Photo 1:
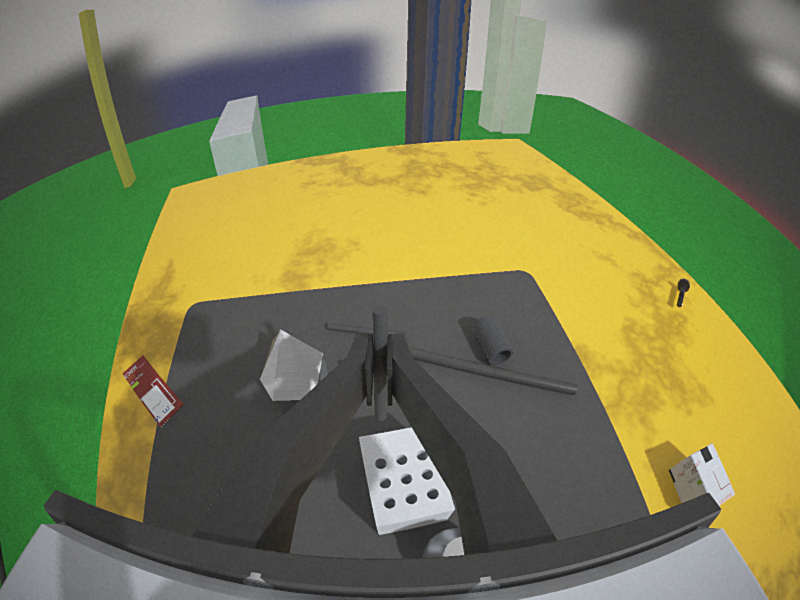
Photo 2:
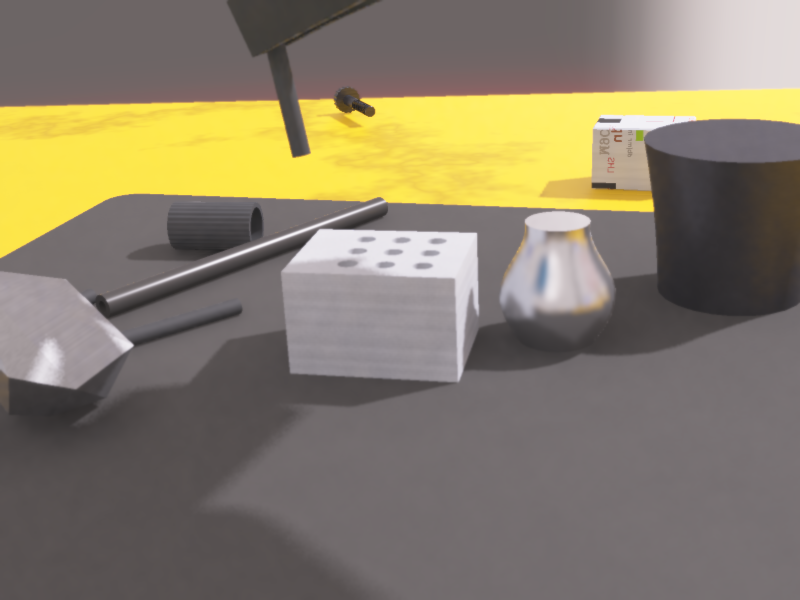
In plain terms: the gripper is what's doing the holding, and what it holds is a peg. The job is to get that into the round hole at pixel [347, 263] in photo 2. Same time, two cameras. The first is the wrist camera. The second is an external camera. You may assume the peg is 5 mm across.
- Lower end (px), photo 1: [380, 416]
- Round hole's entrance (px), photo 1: [380, 463]
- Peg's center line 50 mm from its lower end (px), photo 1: [380, 322]
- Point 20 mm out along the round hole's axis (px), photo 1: [379, 448]
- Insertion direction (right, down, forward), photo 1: [-0.02, 0.71, 0.71]
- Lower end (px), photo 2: [301, 155]
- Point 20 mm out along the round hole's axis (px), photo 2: [342, 189]
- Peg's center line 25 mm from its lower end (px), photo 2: [278, 57]
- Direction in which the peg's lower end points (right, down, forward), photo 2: [0.21, 0.94, 0.27]
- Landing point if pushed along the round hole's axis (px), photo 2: [310, 258]
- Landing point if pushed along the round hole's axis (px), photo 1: [382, 441]
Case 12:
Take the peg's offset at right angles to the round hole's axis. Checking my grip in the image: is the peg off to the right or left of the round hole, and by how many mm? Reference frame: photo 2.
Left, 9.8 mm
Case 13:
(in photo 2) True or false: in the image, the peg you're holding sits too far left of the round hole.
True
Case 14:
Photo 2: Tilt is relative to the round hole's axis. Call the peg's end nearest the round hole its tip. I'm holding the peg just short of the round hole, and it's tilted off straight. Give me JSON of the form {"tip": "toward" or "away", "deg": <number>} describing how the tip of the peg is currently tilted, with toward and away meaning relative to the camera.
{"tip": "toward", "deg": 6}
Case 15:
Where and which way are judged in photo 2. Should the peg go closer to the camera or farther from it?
Closer
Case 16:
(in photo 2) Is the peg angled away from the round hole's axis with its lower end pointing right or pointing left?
Right
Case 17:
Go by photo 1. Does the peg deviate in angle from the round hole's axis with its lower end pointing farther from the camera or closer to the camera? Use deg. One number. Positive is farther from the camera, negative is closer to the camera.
-11
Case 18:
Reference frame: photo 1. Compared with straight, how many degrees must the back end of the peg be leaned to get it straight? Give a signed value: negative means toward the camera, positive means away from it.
-11°
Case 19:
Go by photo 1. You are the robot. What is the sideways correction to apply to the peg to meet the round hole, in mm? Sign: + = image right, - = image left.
-1.5 mm
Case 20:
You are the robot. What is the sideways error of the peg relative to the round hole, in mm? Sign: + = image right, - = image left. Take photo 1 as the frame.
+1.5 mm
